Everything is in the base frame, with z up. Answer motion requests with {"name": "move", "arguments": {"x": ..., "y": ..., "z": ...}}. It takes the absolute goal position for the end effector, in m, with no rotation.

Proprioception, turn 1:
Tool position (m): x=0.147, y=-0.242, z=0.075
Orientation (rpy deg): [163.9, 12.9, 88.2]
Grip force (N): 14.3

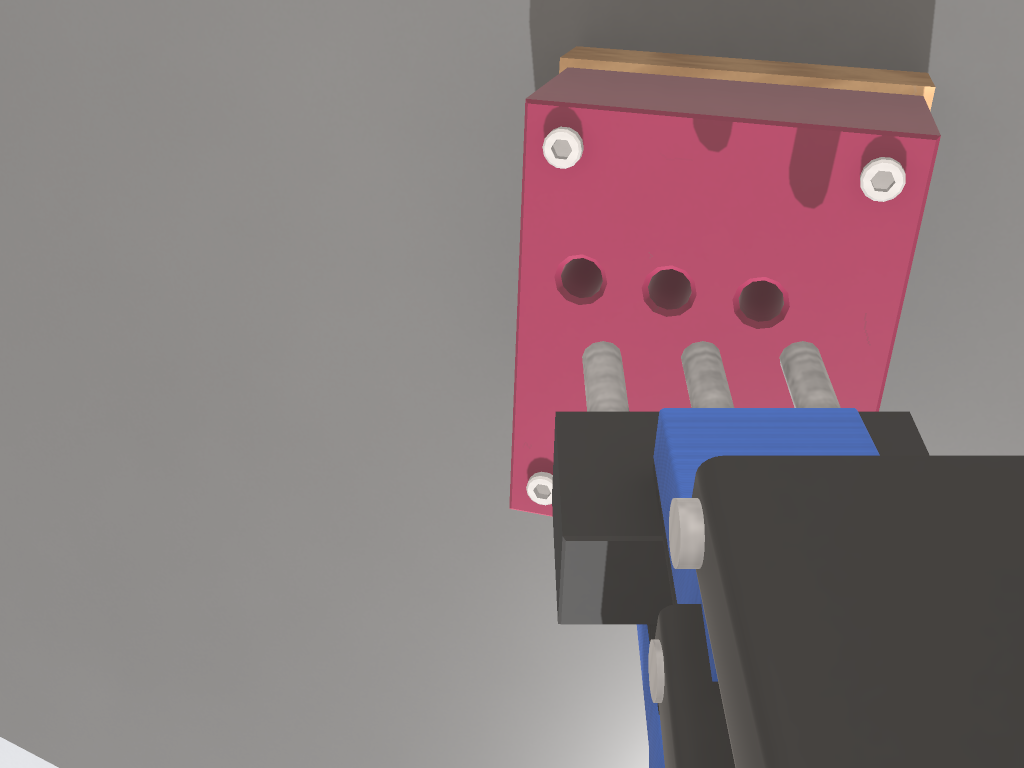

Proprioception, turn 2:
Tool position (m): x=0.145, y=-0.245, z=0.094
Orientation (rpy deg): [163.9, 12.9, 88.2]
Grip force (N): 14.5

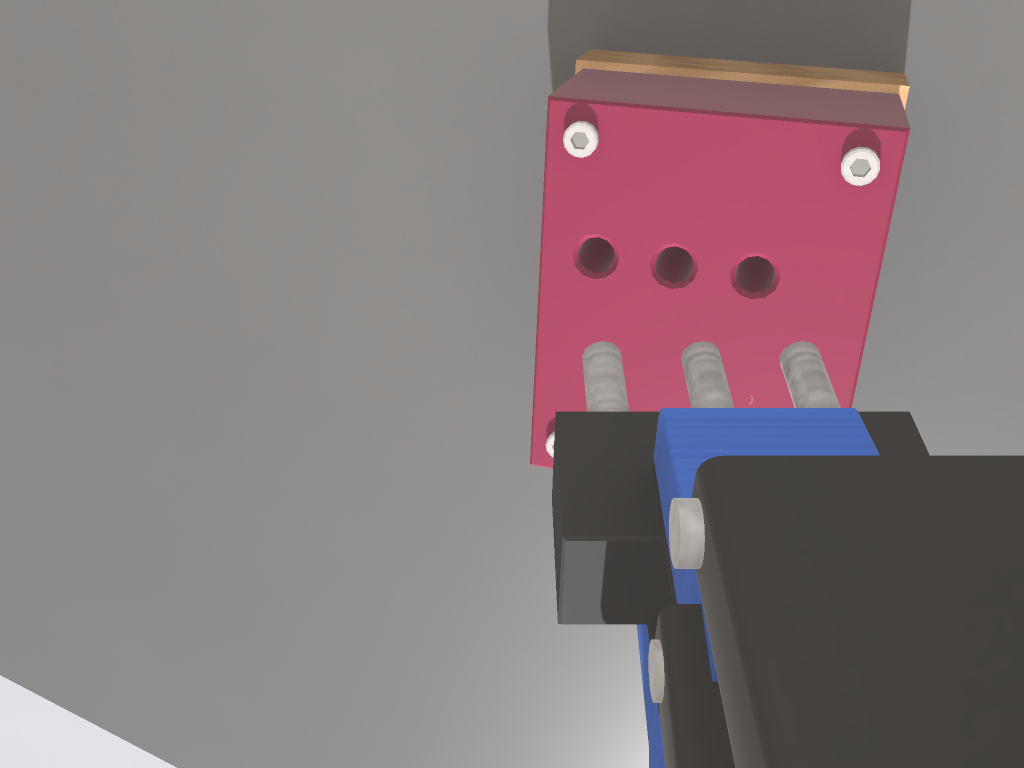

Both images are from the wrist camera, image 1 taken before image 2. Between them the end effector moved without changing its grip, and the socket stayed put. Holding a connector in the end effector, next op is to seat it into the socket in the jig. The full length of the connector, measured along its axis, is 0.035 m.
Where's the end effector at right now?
x=0.145, y=-0.245, z=0.094
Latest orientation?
[163.9, 12.9, 88.2]
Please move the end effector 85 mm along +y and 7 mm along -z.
{"name": "move", "arguments": {"x": 0.145, "y": -0.160, "z": 0.087}}
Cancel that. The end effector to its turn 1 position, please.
{"name": "move", "arguments": {"x": 0.147, "y": -0.242, "z": 0.075}}
